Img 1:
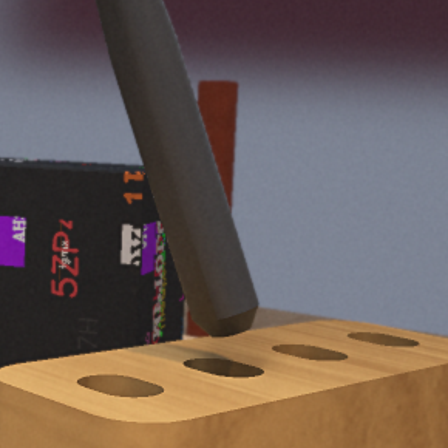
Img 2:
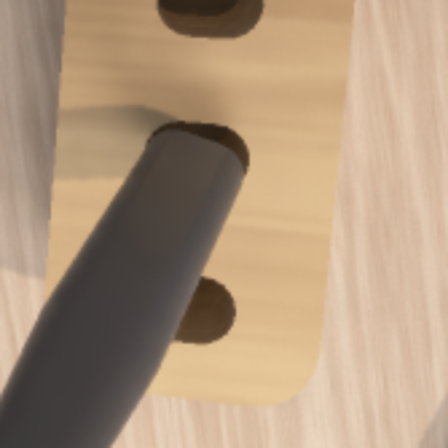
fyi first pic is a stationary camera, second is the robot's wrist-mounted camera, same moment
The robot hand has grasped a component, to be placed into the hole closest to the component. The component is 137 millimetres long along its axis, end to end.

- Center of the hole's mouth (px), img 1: x=223, y=367
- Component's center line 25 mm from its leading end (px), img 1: x=192, y=206
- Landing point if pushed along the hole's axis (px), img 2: x=197, y=146
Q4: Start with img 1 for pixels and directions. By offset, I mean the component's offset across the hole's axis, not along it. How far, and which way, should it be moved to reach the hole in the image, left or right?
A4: 1 mm left
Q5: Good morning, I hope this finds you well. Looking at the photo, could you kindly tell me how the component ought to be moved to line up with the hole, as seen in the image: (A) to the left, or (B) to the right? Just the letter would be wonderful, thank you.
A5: A
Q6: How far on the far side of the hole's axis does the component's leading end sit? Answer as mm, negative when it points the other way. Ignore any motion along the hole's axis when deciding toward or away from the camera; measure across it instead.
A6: 1
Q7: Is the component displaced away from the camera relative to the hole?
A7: Yes
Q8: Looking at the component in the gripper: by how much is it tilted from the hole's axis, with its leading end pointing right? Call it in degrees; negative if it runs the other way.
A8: 20
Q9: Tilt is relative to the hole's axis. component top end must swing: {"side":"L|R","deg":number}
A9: {"side":"R","deg":20}
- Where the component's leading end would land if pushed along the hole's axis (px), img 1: x=229, y=366
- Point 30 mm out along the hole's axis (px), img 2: x=209, y=204
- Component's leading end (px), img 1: x=231, y=331
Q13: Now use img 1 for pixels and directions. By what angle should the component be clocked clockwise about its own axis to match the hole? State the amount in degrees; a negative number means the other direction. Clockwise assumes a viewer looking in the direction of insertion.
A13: -11
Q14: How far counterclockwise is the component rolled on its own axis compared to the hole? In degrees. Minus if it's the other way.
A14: -11
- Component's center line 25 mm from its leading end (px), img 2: x=160, y=227
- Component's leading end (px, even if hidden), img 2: x=199, y=155
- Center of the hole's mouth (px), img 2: x=196, y=157
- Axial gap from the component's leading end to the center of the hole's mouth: 7 mm
